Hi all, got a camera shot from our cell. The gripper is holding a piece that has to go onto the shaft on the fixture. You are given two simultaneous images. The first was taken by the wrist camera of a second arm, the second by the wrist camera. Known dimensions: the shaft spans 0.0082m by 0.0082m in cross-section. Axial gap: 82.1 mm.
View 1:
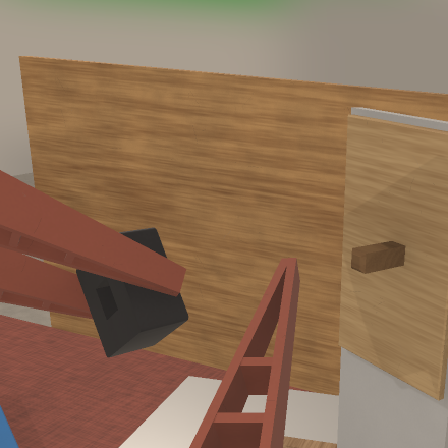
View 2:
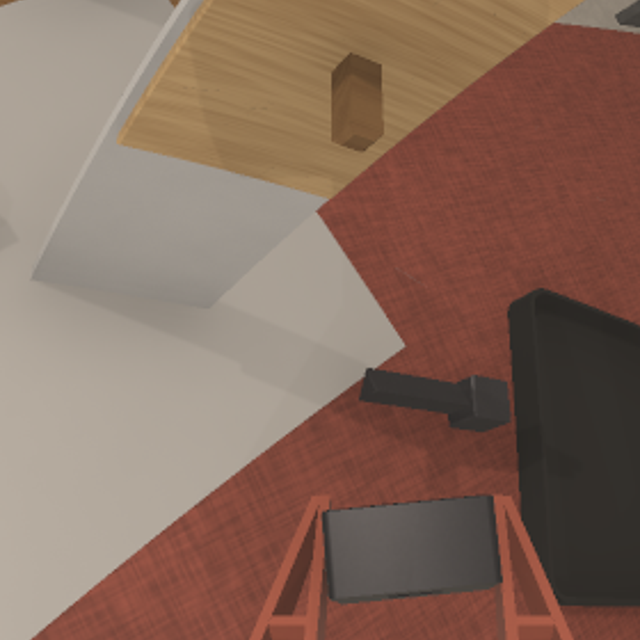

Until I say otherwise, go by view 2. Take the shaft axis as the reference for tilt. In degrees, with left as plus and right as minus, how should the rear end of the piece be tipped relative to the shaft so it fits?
+3°

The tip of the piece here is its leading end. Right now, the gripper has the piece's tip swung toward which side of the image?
Left

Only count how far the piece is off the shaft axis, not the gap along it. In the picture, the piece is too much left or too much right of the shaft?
Too much right

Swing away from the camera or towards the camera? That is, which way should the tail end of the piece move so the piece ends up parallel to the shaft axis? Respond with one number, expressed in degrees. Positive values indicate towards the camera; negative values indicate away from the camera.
2

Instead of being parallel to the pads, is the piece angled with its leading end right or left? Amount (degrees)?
6 degrees left

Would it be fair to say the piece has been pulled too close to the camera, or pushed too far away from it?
pulled
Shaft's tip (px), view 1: (355, 261)
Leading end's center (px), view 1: (154, 288)
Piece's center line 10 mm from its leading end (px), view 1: (122, 295)
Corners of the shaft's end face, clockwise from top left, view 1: (351, 253), (360, 256), (359, 269), (351, 266)
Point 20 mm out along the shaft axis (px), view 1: (313, 270)
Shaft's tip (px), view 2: (357, 143)
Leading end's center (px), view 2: (407, 513)
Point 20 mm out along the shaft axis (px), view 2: (359, 220)
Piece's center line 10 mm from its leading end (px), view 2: (412, 568)
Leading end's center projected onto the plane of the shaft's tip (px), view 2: (389, 136)
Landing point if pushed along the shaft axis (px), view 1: (363, 249)

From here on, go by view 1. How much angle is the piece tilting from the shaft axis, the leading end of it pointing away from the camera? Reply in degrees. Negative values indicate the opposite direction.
4

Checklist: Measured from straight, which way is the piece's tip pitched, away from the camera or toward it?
The tip is pitched 4° away from the camera.
